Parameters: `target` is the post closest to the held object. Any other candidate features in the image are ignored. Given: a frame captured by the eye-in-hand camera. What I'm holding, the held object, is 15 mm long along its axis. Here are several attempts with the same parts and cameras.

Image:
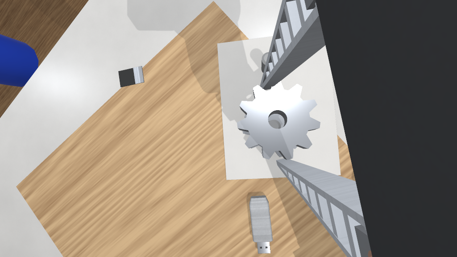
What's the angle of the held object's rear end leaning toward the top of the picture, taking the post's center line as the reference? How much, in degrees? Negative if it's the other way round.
+3
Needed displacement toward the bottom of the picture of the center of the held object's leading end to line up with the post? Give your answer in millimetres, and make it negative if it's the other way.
+2.4

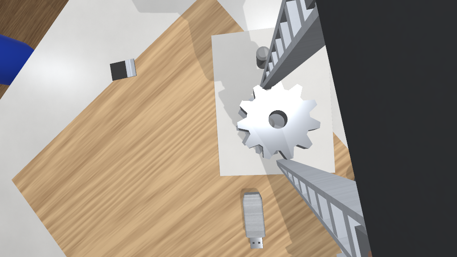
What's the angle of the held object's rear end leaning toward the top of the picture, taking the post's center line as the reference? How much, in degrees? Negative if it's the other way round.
+7
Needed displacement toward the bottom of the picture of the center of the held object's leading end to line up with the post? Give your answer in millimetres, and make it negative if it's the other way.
+1.4

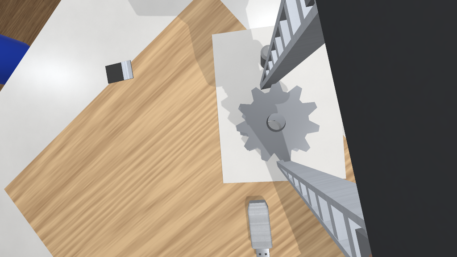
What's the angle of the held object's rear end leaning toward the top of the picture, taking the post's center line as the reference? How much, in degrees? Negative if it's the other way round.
-4
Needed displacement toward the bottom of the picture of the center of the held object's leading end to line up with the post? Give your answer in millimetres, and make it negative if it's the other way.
+5.5

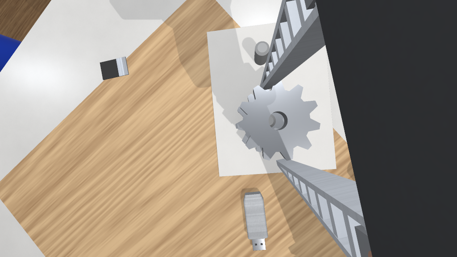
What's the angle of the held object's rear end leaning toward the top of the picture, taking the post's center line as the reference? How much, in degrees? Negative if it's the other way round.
0
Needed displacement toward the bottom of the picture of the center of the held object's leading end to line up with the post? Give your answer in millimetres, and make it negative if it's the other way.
-0.7

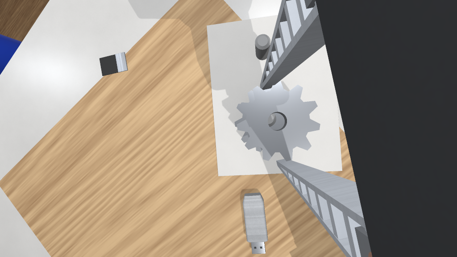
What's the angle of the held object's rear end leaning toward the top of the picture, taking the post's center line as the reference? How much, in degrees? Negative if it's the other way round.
0
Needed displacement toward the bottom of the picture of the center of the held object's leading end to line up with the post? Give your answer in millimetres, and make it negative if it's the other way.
-2.1

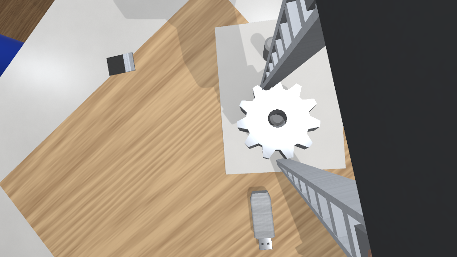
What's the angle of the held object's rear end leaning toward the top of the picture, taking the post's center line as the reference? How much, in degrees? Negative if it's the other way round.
+11
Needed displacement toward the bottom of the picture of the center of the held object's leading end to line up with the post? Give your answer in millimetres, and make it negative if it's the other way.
-3.9

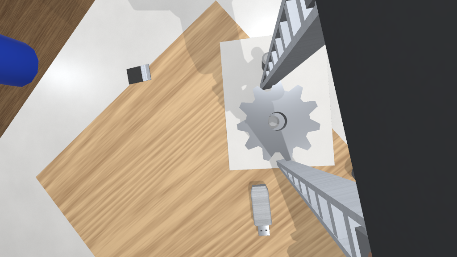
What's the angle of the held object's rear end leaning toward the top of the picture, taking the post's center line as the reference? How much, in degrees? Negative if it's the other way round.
0
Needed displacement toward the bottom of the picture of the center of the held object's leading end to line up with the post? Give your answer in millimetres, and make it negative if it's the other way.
0.0
